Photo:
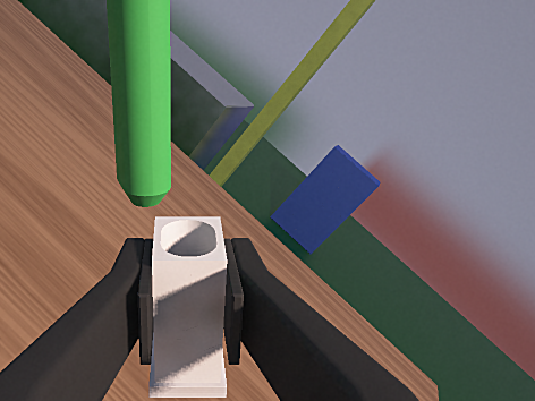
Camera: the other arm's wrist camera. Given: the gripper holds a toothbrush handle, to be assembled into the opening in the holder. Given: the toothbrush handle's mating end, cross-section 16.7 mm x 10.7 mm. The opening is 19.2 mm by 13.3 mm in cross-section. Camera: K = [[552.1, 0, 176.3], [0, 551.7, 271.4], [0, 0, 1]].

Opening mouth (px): [188, 237]
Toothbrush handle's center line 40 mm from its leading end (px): [137, 4]
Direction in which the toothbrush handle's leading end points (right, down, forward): [0.00, 0.86, 0.51]
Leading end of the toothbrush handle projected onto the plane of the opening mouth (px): [145, 239]
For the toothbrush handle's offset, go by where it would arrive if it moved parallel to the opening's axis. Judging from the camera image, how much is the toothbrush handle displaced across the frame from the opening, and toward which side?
10 mm toward the left
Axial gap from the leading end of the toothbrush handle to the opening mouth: 11 mm
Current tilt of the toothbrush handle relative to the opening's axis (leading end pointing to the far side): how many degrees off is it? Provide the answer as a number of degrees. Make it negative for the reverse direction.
0.0
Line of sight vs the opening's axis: 62.7°
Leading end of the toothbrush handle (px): [143, 198]
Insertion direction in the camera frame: [0.00, 0.86, 0.51]
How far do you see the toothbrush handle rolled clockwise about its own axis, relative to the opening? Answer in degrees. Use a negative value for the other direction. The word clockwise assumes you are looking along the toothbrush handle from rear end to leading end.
-17.4
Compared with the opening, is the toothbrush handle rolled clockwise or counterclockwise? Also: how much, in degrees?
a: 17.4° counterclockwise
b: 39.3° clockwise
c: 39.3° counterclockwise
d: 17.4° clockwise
a
